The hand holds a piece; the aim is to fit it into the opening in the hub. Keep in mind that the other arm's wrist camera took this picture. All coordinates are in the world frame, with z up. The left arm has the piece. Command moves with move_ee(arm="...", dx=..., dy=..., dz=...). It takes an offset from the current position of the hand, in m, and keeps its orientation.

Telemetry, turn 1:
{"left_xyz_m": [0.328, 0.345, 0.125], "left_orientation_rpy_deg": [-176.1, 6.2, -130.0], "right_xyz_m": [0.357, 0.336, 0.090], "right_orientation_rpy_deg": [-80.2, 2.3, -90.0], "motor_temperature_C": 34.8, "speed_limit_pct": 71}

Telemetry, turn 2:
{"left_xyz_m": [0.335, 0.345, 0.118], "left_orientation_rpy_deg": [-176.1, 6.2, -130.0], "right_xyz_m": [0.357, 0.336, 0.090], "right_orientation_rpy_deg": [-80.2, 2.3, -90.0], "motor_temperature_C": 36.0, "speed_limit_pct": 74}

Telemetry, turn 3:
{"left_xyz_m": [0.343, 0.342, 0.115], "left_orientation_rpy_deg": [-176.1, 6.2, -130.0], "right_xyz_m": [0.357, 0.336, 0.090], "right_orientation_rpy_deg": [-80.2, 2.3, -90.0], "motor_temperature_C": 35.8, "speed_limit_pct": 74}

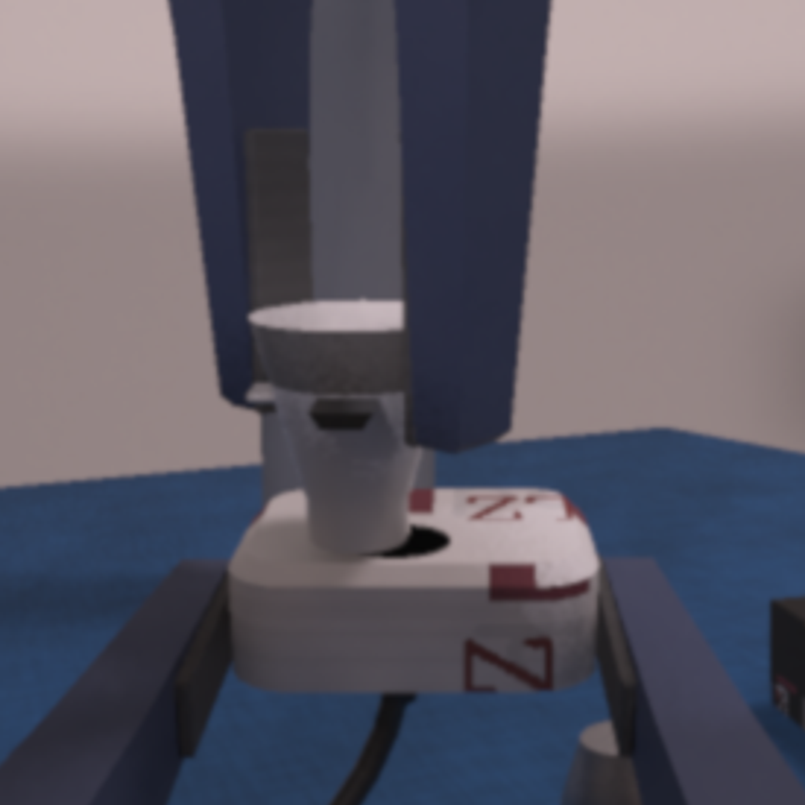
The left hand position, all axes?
[0.343, 0.342, 0.115]
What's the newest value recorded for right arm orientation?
[-80.2, 2.3, -90.0]
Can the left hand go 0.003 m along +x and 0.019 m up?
move_ee(arm="left", dx=0.003, dy=0.000, dz=0.019)
